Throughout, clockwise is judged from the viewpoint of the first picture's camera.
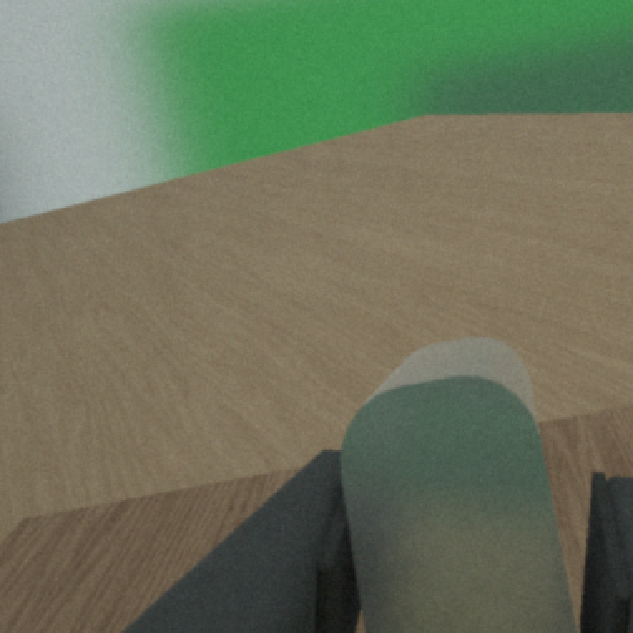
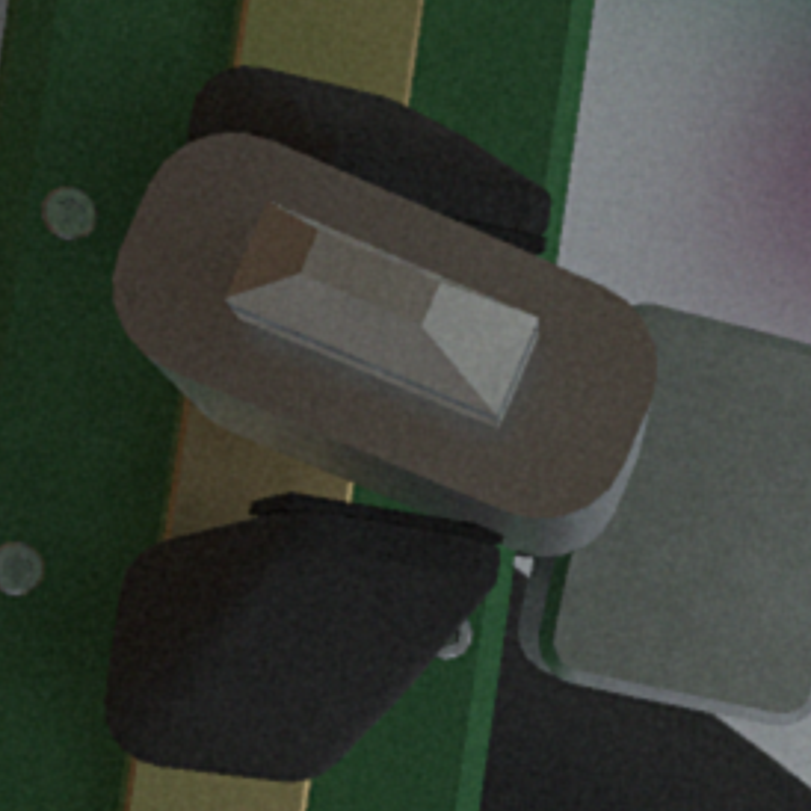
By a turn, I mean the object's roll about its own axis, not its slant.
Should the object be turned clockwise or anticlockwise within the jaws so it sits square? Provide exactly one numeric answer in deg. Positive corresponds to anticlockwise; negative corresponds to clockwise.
-14

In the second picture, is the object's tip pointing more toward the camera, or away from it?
toward

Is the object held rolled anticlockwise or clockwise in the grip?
anticlockwise
